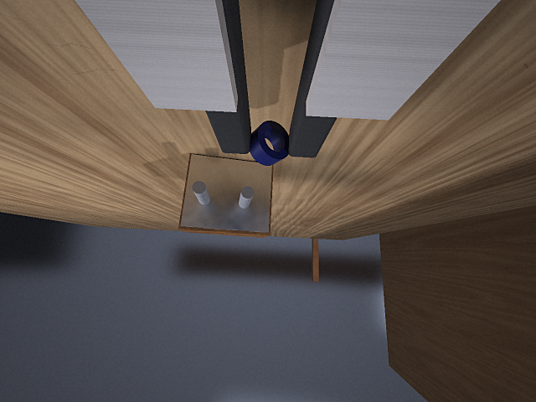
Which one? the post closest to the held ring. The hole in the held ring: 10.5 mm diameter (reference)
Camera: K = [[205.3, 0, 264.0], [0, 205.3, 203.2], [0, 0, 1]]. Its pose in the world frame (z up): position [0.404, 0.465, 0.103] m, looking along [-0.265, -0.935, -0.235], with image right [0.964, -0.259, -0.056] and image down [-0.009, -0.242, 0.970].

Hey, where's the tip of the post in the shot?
(247,192)
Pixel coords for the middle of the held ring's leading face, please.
(264,148)
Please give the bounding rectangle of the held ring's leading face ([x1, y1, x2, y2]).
[247, 130, 279, 165]
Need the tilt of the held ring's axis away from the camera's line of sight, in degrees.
41 deg
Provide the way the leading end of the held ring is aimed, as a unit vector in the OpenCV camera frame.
[-0.53, 0.17, 0.83]
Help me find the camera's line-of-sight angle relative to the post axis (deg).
17 deg
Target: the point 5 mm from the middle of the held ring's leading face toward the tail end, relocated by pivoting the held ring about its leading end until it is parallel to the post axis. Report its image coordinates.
(266,142)
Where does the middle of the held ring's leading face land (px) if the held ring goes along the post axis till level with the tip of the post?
(253,178)
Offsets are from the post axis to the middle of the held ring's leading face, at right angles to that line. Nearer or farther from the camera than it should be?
farther
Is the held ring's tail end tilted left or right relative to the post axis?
right
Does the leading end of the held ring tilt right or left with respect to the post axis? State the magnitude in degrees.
left, 22 deg
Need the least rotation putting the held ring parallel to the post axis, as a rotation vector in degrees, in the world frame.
[0, 0, 22]
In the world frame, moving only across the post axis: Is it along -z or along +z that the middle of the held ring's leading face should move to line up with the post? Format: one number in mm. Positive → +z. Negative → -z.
+9.8
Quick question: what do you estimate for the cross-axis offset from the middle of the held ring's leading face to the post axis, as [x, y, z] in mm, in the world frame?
[-2.7, 1.3, 9.8]
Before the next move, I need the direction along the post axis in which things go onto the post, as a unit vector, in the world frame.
[-0.42, -0.91, 0.00]
